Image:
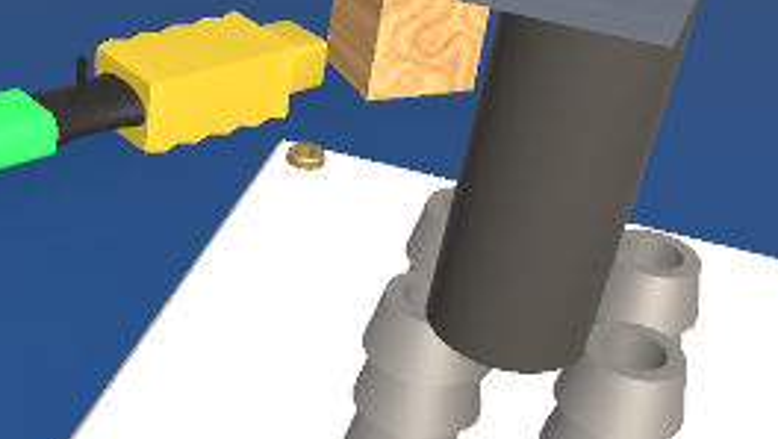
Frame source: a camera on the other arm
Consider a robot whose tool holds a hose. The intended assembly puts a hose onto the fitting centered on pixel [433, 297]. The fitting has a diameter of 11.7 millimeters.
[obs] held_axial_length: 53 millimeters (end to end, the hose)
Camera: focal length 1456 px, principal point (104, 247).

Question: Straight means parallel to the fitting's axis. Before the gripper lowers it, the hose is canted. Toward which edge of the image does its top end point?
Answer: Right
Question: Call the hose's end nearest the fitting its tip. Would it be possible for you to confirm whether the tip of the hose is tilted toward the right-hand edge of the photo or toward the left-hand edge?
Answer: It is tilted toward the left-hand edge.
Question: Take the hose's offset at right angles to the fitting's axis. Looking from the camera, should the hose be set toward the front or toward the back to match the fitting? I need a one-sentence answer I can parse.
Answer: It should be set toward the back.
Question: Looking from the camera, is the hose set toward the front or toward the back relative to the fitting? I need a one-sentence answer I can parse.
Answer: It is set toward the front.
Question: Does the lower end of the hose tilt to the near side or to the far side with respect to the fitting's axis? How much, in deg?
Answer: 0°
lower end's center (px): (504, 326)
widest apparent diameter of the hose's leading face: 165 px
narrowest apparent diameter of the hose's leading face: 87 px
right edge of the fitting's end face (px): (482, 308)
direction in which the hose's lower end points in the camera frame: [-0.08, 0.83, 0.55]
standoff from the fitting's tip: 0.4 mm
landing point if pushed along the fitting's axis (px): (503, 329)
